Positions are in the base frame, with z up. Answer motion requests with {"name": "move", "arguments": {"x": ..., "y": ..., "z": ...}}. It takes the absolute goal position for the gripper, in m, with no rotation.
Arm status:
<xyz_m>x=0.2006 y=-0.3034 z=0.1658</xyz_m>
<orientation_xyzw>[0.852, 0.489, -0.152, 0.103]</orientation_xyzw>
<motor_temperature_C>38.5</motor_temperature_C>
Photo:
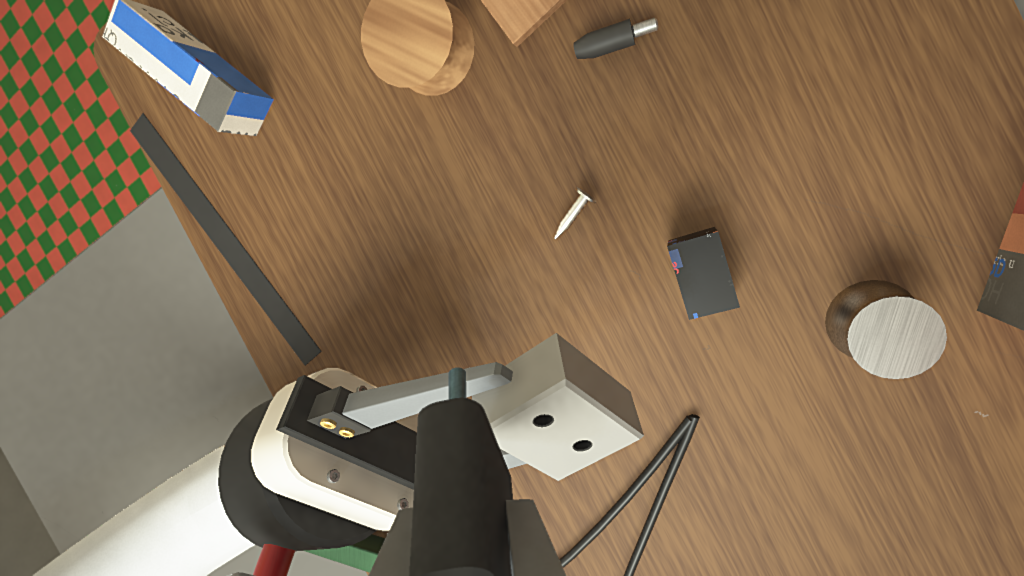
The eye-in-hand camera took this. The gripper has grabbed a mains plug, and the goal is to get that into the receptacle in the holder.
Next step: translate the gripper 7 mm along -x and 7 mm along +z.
{"name": "move", "arguments": {"x": 0.1936, "y": -0.3034, "z": 0.1728}}
